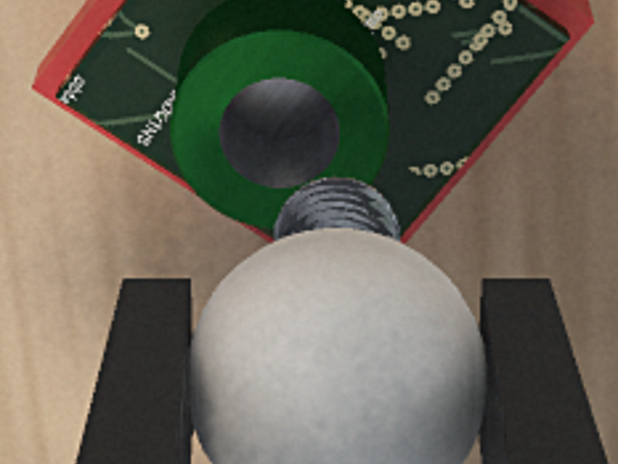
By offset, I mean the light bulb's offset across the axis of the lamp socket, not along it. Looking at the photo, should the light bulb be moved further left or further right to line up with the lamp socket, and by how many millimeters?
Further left, 6 mm

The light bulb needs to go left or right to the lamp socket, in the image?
Left

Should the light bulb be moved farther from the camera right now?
No
